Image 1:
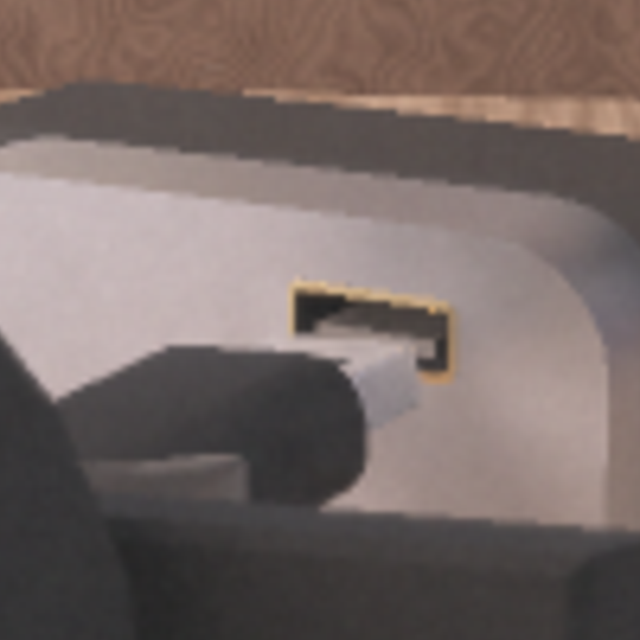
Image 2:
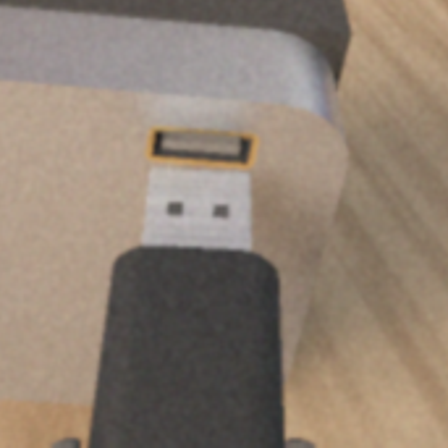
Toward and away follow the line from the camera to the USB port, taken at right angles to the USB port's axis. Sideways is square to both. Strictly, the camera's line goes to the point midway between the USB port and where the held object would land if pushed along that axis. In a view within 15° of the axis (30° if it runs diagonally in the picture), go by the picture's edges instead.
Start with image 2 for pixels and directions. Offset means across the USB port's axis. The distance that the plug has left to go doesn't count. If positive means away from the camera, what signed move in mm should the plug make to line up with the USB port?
-1.8 mm
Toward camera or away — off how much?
1.8 mm away from the camera.
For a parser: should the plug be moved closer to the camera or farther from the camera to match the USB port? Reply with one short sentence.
It should be moved closer to the camera.
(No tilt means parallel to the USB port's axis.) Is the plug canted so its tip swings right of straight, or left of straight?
Right
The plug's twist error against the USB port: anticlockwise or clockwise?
The twist error is anticlockwise.
